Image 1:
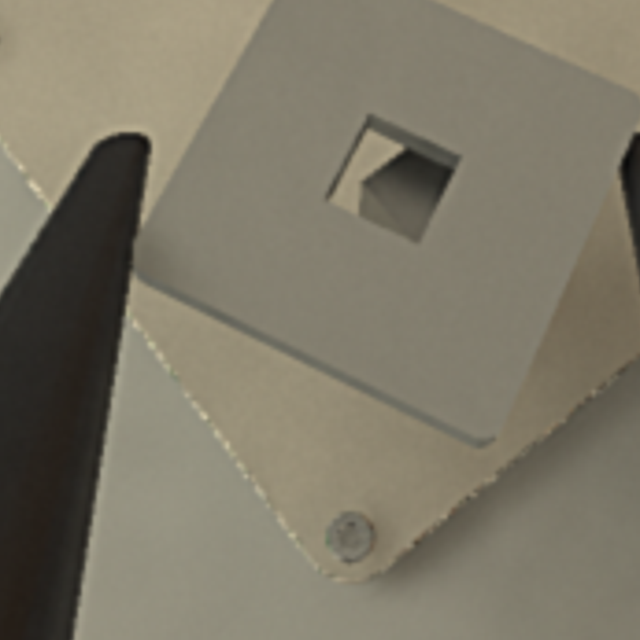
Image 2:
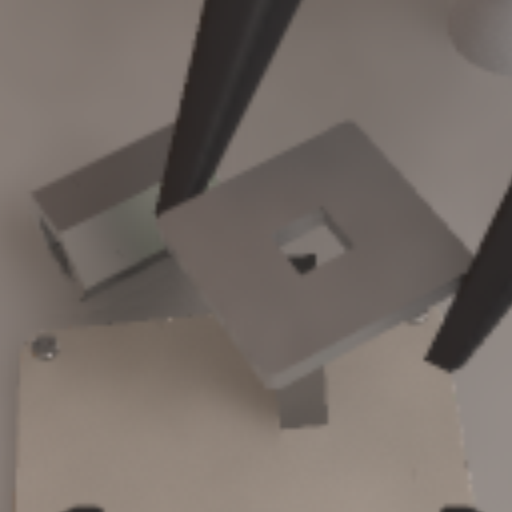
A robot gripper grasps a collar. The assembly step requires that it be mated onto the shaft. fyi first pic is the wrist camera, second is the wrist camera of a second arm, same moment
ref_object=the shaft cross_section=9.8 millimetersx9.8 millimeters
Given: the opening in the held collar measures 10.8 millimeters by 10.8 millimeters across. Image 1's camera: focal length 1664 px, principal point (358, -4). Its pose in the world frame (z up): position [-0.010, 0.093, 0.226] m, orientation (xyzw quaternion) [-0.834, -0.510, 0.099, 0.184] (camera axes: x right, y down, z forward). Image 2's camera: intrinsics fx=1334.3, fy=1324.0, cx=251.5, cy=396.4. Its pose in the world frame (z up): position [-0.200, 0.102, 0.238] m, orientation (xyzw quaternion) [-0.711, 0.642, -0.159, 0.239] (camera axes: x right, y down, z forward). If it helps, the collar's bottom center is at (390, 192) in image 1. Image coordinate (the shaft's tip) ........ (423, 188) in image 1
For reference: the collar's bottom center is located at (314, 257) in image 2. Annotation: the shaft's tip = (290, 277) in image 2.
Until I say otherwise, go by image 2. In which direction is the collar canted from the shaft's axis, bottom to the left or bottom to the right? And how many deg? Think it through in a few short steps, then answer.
Bottom at (314, 257)
10 mm back along its center line: (309, 220)
If it were straight, that would be at (311, 220)
The difference has a component of 2.3 px to the left
At about 5.95 px/mm, that's 2.3 / 5.95 = 0.4 mm
Its back end leans asin(0.4 / 10) = 2° that way, so its bottom points to the right
Answer: Right, 2°
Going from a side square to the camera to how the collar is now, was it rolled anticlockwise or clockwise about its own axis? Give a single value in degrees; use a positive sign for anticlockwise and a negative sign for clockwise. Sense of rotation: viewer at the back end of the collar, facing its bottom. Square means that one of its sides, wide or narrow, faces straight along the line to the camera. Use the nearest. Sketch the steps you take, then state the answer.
Across its bottom, its midline runs from (210, 311) to (414, 205)
Square to the camera, that would run from (197, 273) to (432, 241)
So it's rolled about 25° anticlockwise
Answer: 25
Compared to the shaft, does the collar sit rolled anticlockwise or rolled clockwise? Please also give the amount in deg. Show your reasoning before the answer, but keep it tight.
Across its bottom, its midline runs from (210, 311) to (414, 205)
Matched to the shaft, that would run from (197, 272) to (432, 242)
So it's rolled about 26° anticlockwise
Answer: Anticlockwise, 26°
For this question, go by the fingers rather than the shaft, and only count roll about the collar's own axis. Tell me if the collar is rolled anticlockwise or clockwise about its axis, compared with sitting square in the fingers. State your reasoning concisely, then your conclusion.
Across its bottom, its midline runs from (210, 311) to (414, 205)
Square in the fingers, that would run from (247, 341) to (376, 178)
So it's rolled about 26° clockwise
Answer: Clockwise
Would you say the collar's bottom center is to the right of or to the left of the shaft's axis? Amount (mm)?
Right, 4.5 mm
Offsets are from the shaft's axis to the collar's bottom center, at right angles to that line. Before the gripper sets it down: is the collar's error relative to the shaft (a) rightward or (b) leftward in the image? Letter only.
a
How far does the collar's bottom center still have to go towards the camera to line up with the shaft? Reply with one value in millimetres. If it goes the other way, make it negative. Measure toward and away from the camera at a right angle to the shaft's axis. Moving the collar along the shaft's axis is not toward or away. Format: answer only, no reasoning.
-0.5
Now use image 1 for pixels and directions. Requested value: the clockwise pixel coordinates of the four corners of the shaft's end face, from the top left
(361, 180), (429, 130), (485, 195), (416, 248)
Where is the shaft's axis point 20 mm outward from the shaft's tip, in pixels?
(435, 128)
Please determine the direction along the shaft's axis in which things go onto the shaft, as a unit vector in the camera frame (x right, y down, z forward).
[-0.02, 0.41, 0.91]
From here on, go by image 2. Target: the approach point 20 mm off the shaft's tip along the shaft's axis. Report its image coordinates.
(283, 203)
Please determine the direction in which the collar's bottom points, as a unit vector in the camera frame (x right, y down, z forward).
[0.12, 0.53, 0.84]
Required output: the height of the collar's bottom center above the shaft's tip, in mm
5.8 mm
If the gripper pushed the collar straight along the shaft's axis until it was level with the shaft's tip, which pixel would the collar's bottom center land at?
(315, 277)
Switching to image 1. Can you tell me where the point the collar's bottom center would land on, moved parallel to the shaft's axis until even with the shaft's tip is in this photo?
(388, 208)
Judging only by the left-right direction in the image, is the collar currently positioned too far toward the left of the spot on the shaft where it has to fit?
Yes
